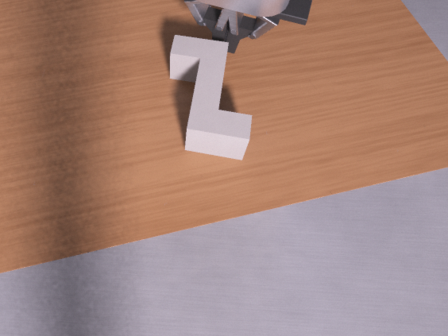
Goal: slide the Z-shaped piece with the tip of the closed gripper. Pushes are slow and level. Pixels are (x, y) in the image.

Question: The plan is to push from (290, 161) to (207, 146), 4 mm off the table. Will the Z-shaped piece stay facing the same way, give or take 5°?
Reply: No
